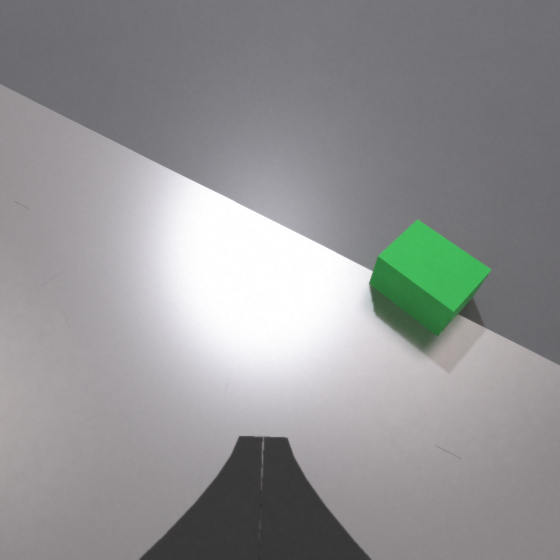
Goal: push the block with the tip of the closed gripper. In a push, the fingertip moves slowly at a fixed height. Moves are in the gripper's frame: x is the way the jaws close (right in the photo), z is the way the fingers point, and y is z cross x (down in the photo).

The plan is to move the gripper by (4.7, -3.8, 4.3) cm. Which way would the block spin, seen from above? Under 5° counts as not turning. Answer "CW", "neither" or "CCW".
CW

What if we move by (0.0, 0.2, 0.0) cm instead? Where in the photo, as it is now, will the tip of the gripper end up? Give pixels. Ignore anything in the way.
(262, 452)
